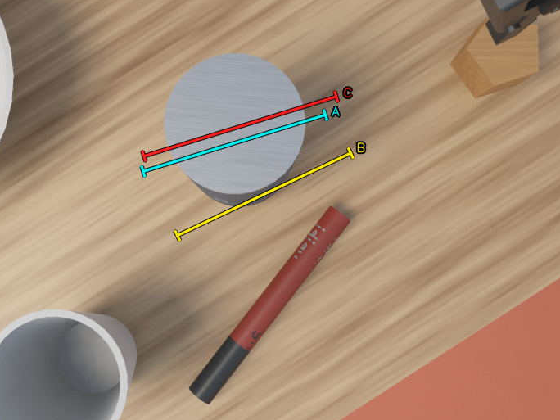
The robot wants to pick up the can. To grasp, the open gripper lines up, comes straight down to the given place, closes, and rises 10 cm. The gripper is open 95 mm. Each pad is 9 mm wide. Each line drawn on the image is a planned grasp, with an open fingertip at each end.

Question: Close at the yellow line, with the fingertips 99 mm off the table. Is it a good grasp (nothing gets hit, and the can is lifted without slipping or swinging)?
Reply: No
